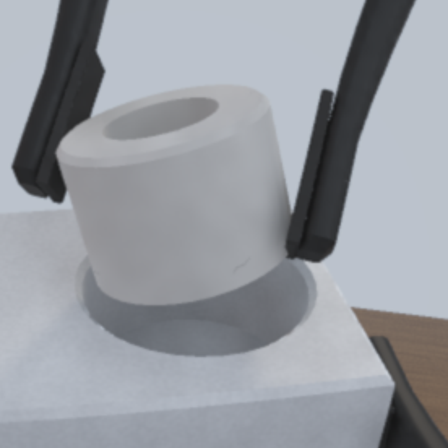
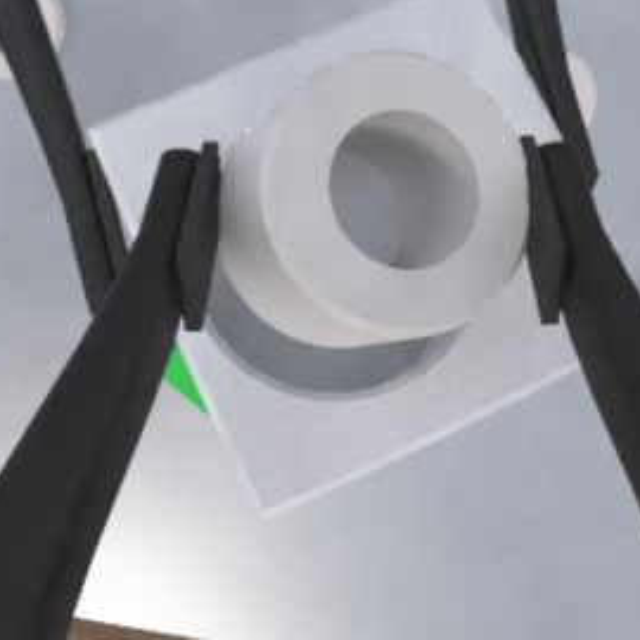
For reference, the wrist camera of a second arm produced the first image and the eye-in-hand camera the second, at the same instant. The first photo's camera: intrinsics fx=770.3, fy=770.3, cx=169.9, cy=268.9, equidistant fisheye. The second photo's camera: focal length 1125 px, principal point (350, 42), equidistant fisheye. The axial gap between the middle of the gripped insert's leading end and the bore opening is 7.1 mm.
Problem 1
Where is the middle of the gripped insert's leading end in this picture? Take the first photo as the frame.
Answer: (194, 250)

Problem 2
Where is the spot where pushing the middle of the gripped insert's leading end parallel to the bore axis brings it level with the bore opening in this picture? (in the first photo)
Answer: (192, 288)

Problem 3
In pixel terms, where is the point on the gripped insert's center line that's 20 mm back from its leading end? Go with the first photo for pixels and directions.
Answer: (163, 128)

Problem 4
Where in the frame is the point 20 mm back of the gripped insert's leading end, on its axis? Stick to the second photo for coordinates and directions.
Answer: (400, 191)

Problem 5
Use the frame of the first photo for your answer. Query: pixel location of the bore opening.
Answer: (196, 279)

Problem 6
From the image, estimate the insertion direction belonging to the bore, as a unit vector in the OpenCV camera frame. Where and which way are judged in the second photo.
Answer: [-0.07, 0.33, 0.94]

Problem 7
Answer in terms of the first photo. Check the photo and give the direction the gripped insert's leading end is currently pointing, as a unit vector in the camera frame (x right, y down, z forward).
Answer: [0.23, 0.87, 0.44]

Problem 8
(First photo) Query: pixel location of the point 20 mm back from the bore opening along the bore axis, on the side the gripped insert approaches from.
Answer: (201, 167)

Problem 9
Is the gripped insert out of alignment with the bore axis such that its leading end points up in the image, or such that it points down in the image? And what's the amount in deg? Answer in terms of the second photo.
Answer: up, 1°

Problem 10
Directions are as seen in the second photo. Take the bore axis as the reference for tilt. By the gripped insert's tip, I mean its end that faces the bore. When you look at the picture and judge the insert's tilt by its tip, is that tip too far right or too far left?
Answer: The tip is too far left.

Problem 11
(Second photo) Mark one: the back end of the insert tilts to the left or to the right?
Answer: right

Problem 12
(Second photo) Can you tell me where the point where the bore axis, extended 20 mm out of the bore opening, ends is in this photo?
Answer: (345, 221)

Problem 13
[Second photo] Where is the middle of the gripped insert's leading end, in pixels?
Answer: (338, 220)

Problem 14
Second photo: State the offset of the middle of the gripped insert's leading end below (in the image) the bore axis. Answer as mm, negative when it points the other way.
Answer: -3

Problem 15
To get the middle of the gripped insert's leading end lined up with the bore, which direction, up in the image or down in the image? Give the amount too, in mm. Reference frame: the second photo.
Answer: down, 3 mm

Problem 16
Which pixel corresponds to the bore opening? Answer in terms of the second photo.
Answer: (335, 249)

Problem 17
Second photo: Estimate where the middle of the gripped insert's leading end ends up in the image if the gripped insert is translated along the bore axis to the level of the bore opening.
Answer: (334, 230)

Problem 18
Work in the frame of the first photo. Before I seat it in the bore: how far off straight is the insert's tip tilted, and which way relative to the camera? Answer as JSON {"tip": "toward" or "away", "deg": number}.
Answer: {"tip": "toward", "deg": 5}

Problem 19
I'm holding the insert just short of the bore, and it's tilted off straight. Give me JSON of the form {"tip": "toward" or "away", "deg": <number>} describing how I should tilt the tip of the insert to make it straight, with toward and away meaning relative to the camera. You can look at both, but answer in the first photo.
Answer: {"tip": "away", "deg": 5}

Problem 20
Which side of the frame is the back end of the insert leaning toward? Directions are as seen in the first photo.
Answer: Left
